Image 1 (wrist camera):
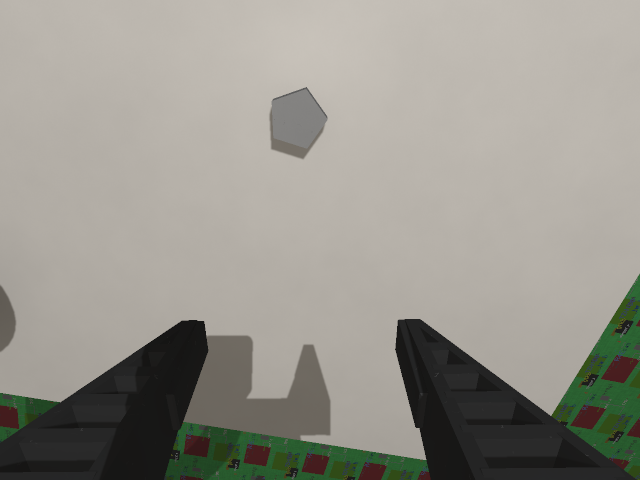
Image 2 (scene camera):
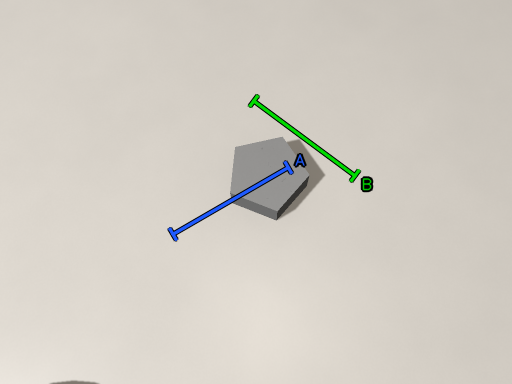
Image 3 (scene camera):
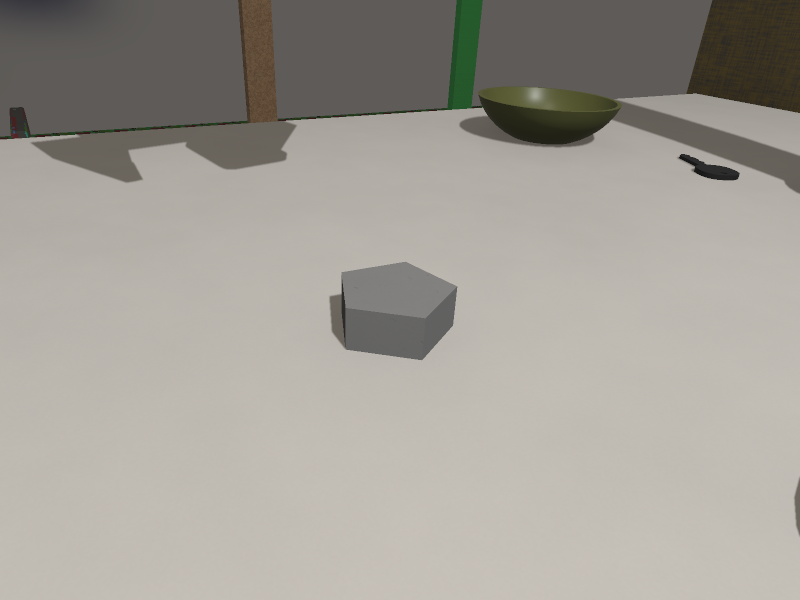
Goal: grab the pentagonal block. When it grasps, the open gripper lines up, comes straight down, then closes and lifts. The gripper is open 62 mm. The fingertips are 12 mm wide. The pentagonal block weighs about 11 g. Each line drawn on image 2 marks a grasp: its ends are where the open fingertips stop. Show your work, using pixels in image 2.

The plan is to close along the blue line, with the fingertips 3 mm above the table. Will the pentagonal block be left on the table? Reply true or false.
Open fingertips: (172, 234) and (288, 167)
Way in: a finger hits the pentagonal block at (286, 146).
Answer: true
